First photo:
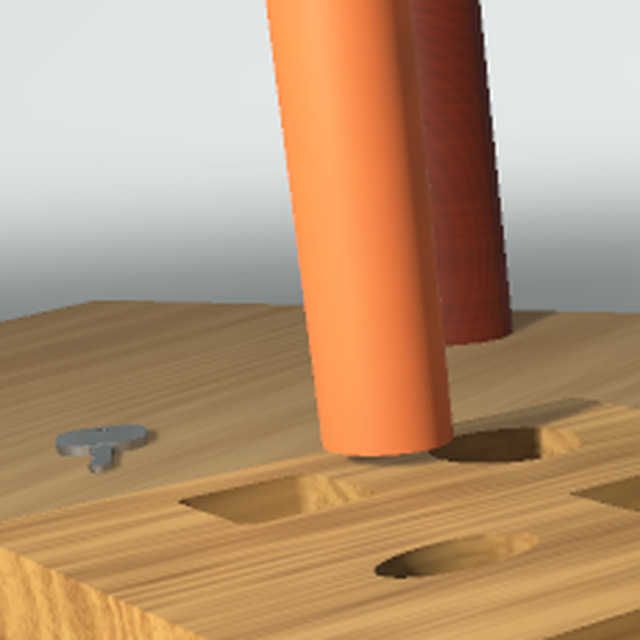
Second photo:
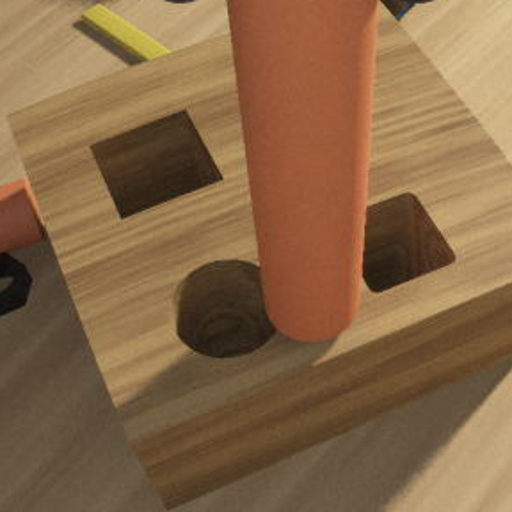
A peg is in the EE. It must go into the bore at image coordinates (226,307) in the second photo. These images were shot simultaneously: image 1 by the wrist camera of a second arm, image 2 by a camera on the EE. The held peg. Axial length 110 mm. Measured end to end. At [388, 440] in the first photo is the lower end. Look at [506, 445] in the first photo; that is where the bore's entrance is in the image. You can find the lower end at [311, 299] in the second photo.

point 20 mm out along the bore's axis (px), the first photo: [493, 319]
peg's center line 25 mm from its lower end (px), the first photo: [370, 278]
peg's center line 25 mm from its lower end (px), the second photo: [310, 234]
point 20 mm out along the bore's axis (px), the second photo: [218, 257]
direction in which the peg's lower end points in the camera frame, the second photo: [0.03, 0.40, 0.92]
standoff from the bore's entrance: 2.8 mm
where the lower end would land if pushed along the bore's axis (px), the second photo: [311, 306]
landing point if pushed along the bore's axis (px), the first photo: [391, 458]
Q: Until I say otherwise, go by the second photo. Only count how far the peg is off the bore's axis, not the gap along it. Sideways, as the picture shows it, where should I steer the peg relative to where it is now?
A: Further left
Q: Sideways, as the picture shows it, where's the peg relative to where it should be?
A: Too far right
